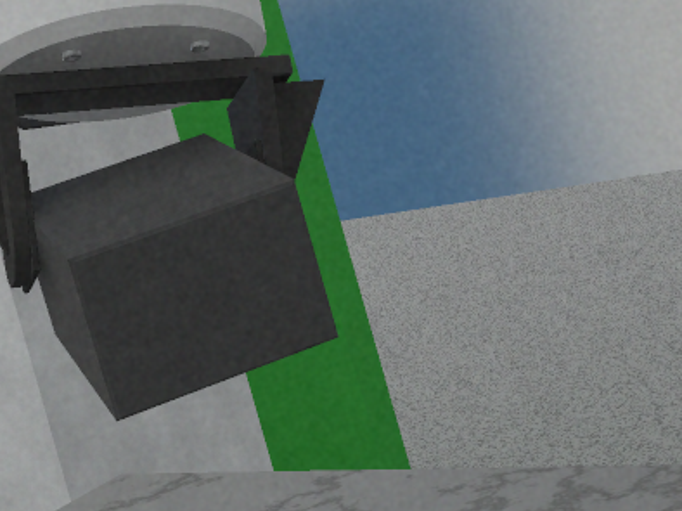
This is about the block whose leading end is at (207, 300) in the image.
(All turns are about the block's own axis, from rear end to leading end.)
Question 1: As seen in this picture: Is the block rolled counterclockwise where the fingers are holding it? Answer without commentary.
yes

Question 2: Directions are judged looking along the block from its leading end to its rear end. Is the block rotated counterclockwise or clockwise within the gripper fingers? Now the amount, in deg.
13.8 degrees counterclockwise

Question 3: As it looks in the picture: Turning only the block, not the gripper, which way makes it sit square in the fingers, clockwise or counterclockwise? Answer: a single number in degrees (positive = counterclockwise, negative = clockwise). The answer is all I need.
-13.8
